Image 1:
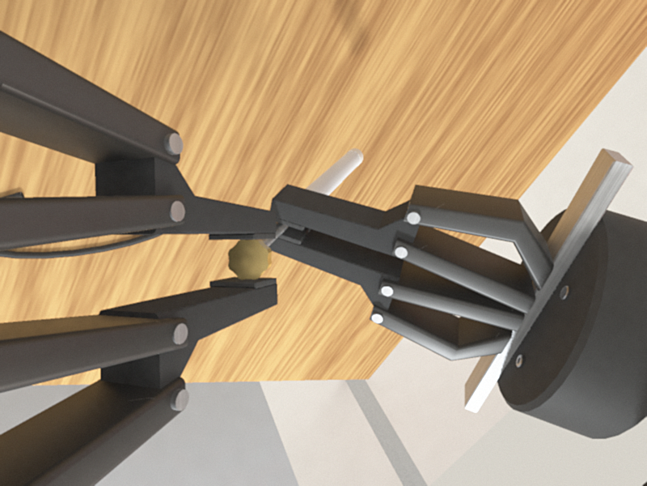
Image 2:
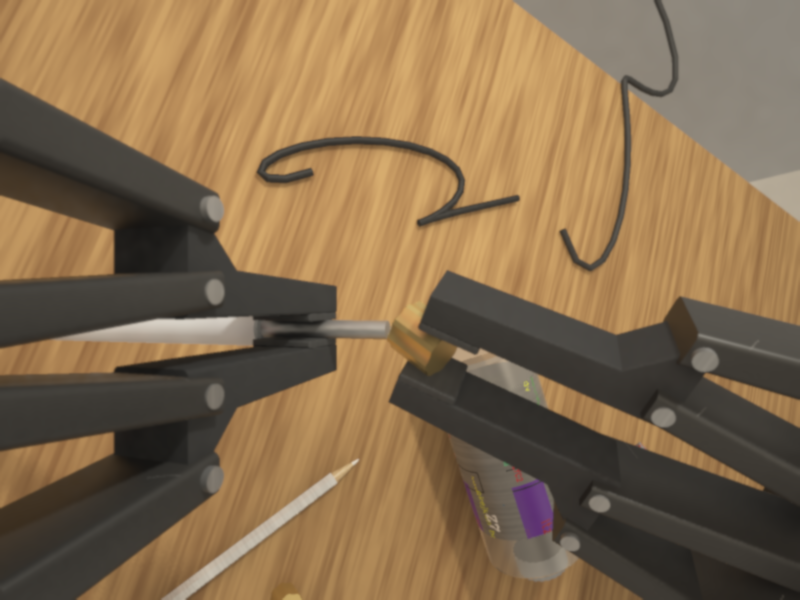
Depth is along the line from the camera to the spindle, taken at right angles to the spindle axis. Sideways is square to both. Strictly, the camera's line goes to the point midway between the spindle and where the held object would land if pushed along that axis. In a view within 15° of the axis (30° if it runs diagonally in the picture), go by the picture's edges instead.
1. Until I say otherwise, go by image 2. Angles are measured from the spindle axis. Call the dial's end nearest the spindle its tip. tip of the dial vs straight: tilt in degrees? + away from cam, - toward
+15°
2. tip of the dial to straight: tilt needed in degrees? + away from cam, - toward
-15°
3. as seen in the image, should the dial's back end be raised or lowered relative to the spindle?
it should be raised.
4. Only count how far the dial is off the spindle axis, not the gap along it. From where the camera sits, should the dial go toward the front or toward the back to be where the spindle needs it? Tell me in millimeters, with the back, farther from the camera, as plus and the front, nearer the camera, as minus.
+0.9 mm
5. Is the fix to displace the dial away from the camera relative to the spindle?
Yes
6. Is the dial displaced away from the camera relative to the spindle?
No
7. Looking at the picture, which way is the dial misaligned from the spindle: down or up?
Up
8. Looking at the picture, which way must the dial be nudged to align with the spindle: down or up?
Down
